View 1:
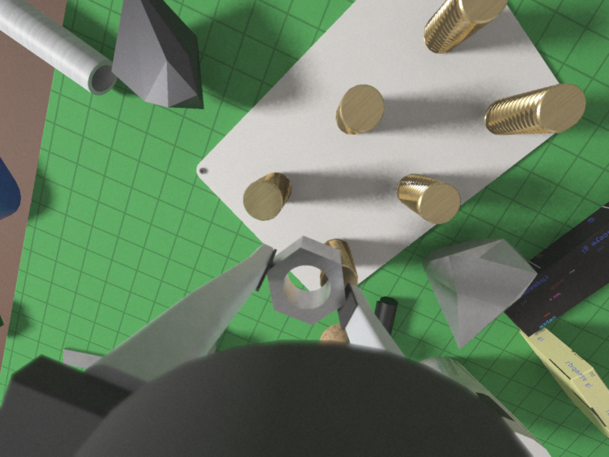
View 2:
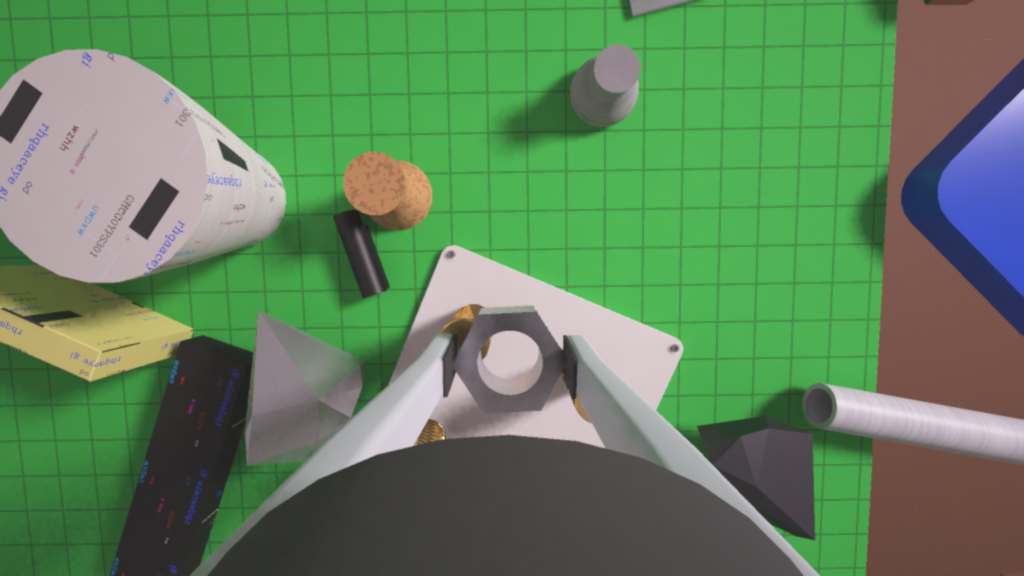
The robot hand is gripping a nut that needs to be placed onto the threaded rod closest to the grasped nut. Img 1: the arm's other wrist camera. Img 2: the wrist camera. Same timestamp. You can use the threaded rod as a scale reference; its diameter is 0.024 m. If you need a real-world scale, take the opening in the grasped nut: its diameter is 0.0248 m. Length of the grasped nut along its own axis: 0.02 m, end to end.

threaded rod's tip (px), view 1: [339, 282]
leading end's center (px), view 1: [308, 271]
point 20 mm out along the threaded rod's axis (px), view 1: [341, 298]
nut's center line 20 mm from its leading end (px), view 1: [306, 287]
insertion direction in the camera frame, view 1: [0.06, -0.27, 0.96]
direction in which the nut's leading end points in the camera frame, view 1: [0.06, -0.28, 0.96]
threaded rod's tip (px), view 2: [463, 344]
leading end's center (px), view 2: [509, 350]
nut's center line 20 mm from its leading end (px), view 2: [510, 362]
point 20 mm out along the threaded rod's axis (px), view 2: [457, 355]
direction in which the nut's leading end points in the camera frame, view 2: [0.00, -0.07, 1.00]
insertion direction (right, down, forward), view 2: [0.00, -0.08, 1.00]
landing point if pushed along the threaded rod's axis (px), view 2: [509, 347]
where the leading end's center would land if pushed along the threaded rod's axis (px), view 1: [309, 266]

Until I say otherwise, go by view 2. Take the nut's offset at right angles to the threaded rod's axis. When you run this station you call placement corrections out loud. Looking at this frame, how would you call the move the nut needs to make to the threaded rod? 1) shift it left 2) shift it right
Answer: 1

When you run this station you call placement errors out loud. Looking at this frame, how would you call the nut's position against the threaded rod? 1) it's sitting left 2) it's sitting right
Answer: 2

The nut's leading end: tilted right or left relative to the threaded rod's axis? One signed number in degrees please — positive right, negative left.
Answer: 0

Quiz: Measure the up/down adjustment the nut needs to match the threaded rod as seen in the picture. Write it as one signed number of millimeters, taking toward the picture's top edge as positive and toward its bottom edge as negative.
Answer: +1.4 mm

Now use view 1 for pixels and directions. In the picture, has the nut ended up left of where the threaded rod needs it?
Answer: Yes

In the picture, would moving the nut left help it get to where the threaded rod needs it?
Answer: No
